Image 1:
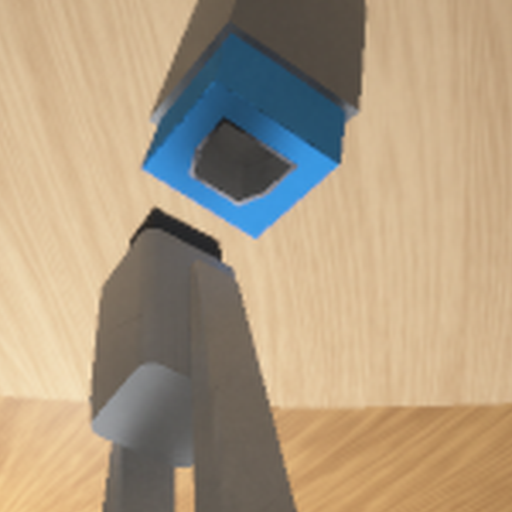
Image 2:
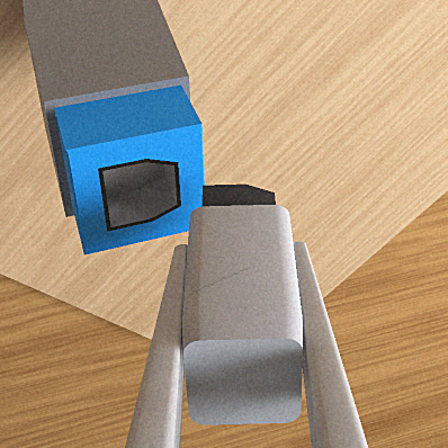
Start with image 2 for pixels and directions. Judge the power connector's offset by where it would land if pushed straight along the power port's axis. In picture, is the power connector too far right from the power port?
Yes
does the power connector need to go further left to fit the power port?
yes
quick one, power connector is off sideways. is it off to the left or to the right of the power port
to the right
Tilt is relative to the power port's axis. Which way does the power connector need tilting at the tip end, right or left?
Left
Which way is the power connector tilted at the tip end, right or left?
Right
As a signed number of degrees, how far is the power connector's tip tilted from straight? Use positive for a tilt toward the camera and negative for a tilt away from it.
-10°
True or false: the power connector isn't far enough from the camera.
False
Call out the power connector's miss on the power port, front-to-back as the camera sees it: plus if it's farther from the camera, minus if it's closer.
+6.8 mm
